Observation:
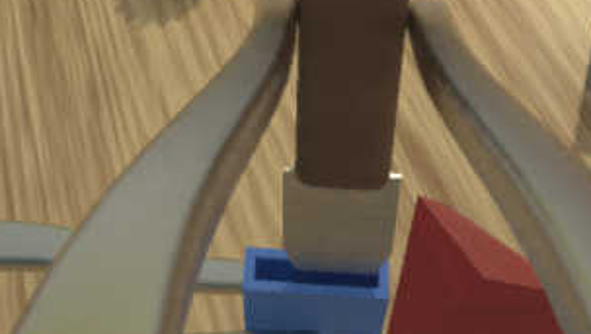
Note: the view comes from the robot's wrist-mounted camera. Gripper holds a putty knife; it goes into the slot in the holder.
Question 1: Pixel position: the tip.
[335, 271]
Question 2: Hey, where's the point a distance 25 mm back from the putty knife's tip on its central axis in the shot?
[340, 195]
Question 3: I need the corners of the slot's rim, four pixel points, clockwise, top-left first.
[255, 257], [378, 265], [378, 288], [253, 279]
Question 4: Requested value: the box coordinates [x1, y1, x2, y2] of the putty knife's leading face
[297, 267, 374, 274]
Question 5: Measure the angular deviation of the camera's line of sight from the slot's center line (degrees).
22°
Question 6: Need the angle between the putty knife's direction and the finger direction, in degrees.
68°
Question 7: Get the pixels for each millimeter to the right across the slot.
4.6
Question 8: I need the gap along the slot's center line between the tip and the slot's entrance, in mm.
1 mm
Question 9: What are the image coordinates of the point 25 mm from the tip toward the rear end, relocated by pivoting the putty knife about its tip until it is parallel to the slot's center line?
[341, 220]
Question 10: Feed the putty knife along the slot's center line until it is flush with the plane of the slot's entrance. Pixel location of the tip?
[335, 273]
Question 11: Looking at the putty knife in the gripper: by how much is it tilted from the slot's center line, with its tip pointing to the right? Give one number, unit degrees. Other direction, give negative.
1
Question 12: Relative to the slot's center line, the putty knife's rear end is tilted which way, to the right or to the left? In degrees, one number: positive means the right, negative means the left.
-1
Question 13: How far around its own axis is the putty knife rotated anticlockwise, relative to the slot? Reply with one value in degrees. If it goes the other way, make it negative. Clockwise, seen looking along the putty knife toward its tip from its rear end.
0
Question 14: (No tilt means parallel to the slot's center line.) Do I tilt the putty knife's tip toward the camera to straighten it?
No.
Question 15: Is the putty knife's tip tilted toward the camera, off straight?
Yes.
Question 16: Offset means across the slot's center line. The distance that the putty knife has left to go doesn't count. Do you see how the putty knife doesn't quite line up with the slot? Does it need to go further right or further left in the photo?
It needs to go further left.
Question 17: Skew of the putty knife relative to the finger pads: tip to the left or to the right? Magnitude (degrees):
right, 1°
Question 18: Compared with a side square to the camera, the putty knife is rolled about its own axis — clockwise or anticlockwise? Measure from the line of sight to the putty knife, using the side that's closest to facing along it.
anticlockwise
